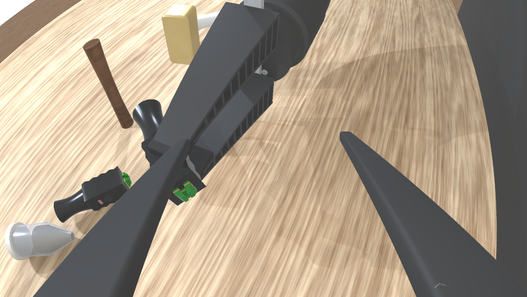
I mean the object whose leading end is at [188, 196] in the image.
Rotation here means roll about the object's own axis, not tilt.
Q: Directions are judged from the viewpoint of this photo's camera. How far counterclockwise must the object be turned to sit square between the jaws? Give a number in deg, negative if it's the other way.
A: -13
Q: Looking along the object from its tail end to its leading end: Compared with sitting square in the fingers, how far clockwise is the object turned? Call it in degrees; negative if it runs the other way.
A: 13
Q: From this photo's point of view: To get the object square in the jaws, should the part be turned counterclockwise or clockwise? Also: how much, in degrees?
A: 13 degrees clockwise
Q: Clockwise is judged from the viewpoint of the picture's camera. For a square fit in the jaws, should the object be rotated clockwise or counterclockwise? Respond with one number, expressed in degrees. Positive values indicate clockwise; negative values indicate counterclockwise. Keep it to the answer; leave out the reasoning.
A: 13
